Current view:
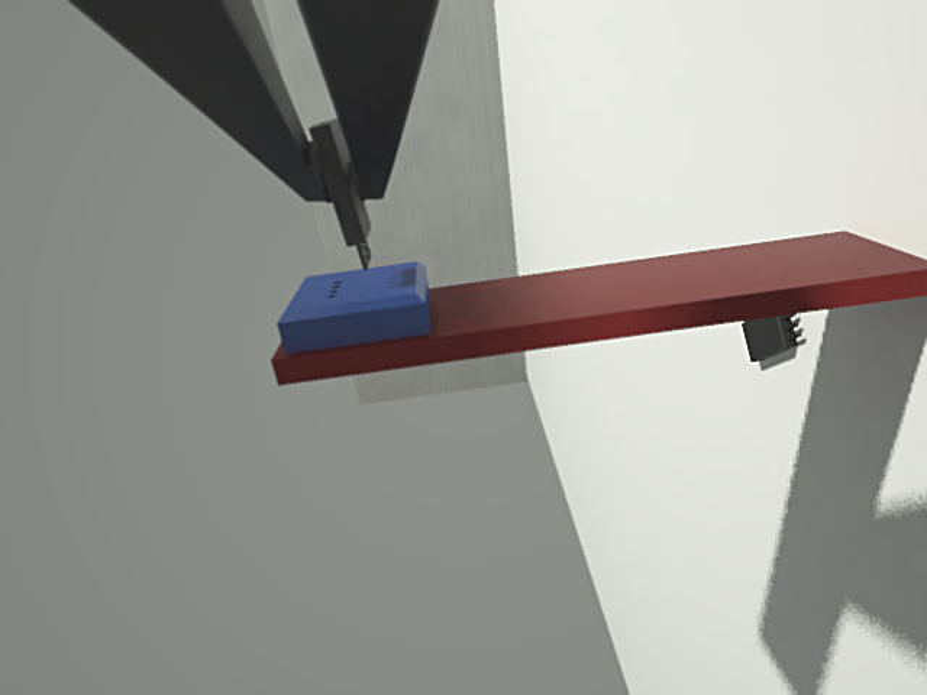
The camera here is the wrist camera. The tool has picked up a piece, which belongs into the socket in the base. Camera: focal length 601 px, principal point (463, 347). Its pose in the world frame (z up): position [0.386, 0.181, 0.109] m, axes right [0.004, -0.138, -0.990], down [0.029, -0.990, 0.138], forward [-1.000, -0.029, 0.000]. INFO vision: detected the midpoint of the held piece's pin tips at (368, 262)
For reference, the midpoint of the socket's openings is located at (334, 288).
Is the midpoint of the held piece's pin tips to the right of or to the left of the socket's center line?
Right
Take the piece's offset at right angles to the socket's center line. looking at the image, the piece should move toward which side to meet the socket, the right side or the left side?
the left side
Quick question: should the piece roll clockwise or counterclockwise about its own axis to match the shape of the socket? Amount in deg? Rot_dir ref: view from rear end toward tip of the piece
0°
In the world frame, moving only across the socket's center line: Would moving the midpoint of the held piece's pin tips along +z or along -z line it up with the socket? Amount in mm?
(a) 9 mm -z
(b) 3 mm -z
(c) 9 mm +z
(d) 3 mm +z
c
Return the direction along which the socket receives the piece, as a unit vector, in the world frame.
[-0.38, -0.92, 0.00]
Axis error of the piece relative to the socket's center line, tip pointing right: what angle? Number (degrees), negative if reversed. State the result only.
6
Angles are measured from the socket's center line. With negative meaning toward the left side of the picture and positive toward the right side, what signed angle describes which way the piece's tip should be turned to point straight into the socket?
-6°
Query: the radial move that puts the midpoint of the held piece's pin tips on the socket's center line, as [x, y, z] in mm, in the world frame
[0.0, 0.0, 9.1]
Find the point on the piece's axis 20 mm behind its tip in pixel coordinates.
(341, 179)
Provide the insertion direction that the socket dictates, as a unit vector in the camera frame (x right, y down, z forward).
[0.13, 0.90, 0.41]
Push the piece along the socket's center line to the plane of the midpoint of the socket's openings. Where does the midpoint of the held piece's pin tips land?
(372, 283)
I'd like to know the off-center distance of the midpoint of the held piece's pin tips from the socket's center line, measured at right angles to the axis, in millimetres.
9
